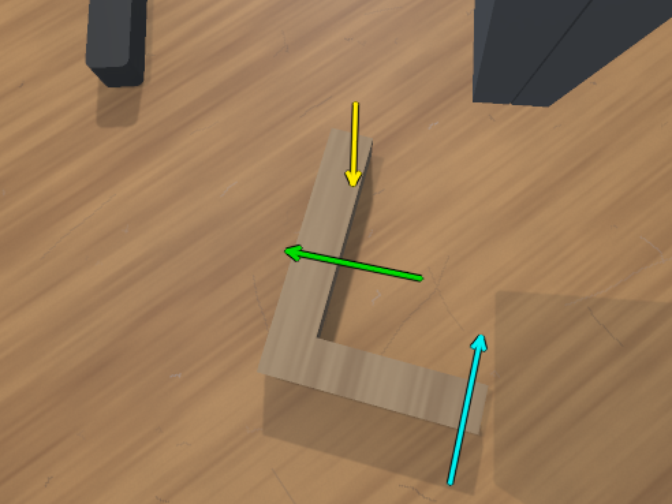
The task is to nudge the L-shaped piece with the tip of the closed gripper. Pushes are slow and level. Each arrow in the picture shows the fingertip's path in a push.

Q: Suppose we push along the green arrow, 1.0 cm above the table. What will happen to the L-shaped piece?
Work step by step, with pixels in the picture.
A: The push goes from (420, 278) to (287, 251).
In the picture, it goes mostly left.
The center of mass is at (347, 303).
The push's line passes above the center of mass.
Pushing left, above the center of mass, turns it counterclockwise.
Answer: It slides, and turns counterclockwise by about 15° (seen from above).
